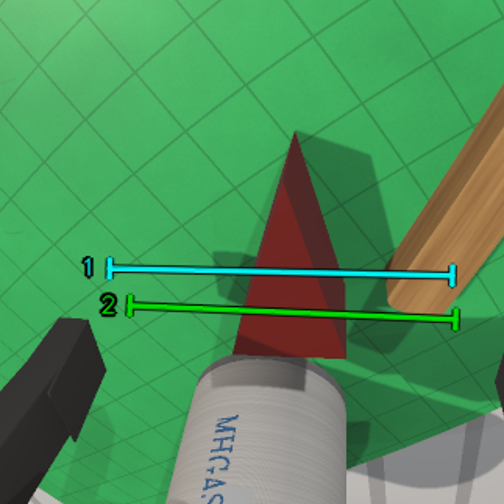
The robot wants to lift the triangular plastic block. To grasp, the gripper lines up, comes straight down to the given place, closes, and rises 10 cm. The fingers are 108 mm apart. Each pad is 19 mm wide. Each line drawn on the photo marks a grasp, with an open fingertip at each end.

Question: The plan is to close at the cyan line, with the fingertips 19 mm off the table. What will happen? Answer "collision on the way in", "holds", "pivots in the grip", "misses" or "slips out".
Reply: holds
